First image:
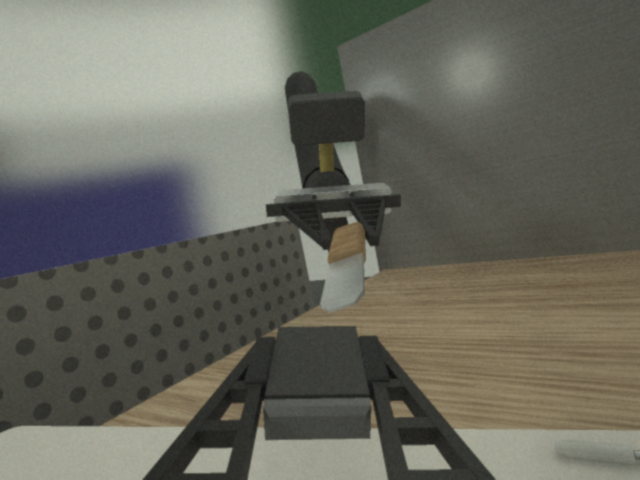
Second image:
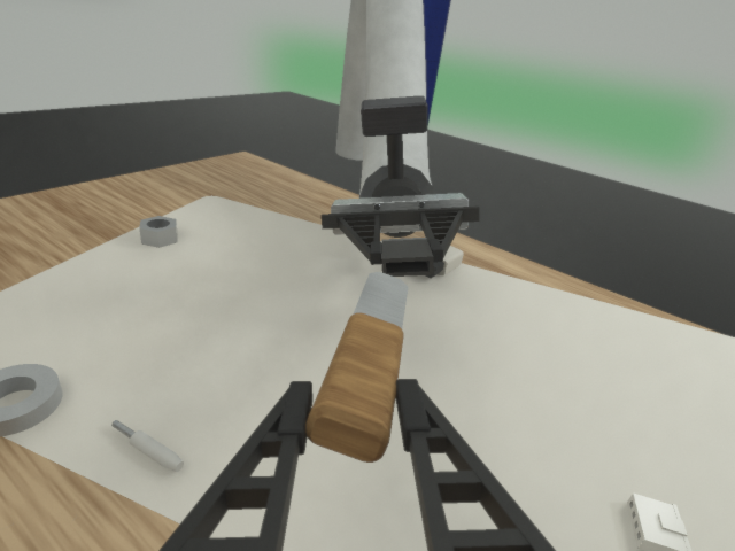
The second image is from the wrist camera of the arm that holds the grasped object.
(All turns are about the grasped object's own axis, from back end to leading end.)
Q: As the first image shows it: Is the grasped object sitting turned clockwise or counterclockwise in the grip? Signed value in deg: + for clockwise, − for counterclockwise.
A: -18.2
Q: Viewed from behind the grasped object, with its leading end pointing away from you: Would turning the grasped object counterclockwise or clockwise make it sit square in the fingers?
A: Counterclockwise
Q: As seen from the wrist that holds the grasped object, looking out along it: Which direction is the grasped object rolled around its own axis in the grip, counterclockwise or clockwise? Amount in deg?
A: Clockwise, 18.2°
